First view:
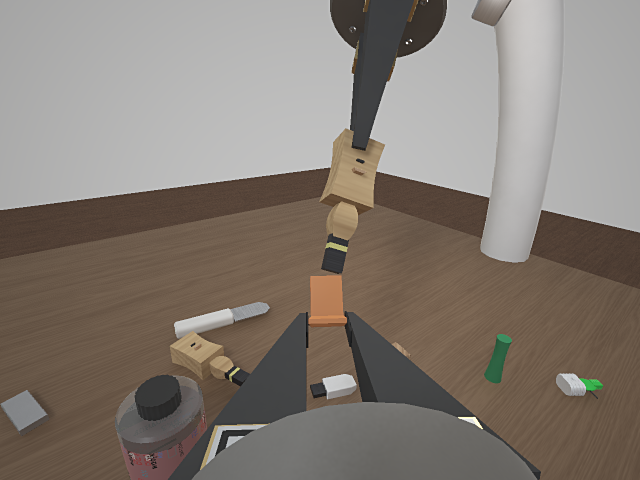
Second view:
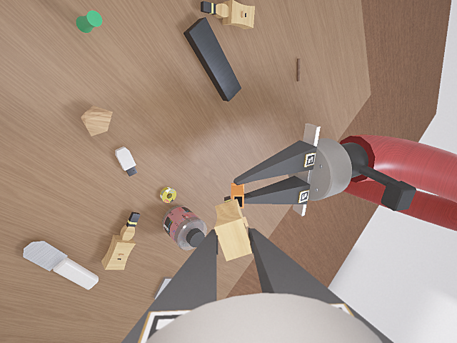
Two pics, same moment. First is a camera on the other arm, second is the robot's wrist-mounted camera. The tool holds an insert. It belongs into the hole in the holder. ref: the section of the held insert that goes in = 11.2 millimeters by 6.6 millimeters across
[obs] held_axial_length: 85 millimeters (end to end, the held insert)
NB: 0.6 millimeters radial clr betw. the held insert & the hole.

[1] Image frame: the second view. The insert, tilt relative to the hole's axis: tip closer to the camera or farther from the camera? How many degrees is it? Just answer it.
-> 13.8° farther

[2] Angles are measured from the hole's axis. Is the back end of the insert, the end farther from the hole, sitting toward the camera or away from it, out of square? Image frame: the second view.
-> Toward the camera

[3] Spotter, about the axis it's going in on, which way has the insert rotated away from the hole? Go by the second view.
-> Counterclockwise

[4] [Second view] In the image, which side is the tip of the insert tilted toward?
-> Left

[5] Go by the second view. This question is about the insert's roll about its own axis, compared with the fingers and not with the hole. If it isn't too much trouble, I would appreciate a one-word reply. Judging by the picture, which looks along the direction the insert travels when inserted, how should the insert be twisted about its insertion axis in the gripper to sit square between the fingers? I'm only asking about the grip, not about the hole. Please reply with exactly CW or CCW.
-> CW

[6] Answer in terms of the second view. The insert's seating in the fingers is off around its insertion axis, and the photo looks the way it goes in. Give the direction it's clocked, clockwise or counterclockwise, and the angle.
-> counterclockwise, 17.5°

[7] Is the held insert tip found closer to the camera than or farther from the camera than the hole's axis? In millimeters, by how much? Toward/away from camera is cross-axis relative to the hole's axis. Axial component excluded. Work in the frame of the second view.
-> 5 mm closer

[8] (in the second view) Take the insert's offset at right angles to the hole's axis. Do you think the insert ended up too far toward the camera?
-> Yes
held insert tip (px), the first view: (331, 271)
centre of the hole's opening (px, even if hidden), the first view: (325, 277)
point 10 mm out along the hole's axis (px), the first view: (324, 259)
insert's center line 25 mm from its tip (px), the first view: (339, 231)
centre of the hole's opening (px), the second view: (238, 201)
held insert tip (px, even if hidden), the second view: (228, 201)
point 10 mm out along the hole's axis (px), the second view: (238, 207)
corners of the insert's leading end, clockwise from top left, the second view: (224, 197), (229, 195), (232, 204), (227, 206)
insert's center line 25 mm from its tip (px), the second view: (229, 209)
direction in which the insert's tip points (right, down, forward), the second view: [-0.05, -0.21, 0.98]
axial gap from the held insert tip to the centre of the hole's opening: 5 mm
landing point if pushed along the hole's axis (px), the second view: (228, 198)
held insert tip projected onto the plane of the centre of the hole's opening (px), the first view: (331, 280)

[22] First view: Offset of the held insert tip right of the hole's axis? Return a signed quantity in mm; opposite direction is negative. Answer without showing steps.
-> +4

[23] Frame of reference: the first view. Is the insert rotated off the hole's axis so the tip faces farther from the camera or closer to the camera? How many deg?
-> 1.5° farther
